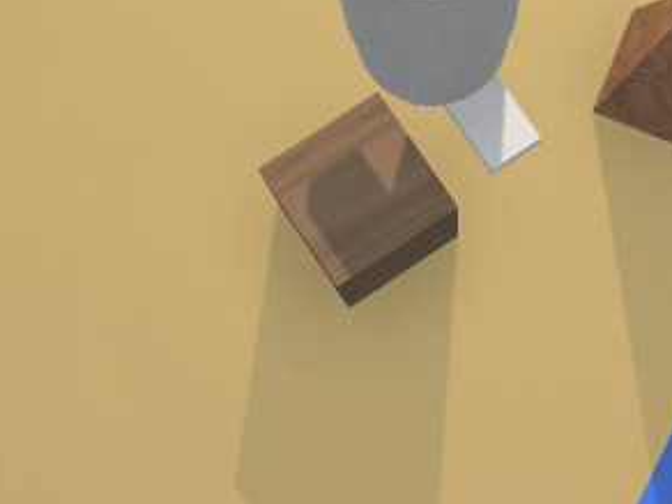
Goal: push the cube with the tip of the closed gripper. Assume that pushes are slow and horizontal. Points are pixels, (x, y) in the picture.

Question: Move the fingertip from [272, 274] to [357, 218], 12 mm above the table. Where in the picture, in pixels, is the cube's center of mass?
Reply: [362, 204]

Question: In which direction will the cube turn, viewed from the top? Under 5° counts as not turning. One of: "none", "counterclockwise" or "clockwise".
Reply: none
